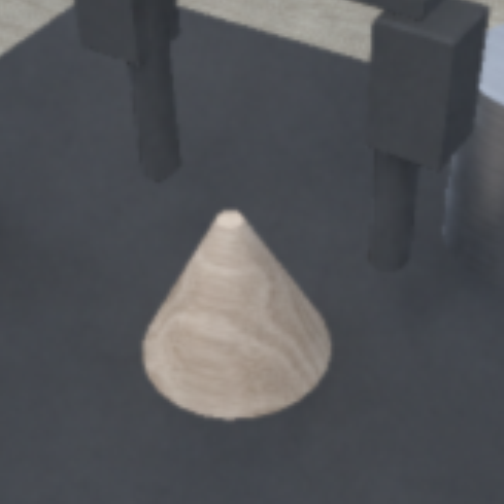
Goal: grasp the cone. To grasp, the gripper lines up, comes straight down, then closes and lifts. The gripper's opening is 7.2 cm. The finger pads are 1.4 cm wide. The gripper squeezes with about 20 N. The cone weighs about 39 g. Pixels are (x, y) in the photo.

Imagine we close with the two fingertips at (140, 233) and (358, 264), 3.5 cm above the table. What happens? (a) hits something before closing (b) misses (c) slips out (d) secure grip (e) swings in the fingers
c
